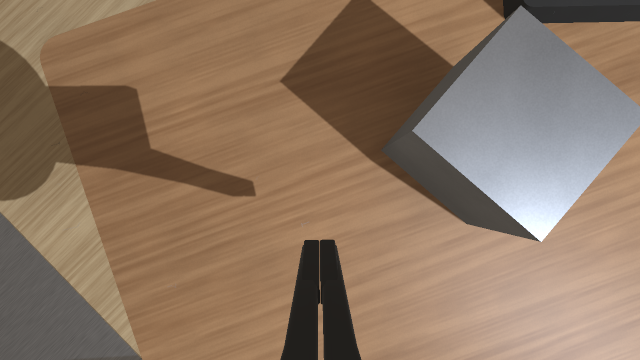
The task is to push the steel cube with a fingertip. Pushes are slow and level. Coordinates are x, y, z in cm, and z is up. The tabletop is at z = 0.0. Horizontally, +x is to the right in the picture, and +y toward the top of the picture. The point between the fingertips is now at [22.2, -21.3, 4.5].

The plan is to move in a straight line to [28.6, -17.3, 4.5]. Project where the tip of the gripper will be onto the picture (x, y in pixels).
[474, 151]

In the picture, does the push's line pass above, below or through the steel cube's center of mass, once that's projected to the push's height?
Through it

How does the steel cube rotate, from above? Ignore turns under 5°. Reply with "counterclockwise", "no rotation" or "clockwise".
no rotation
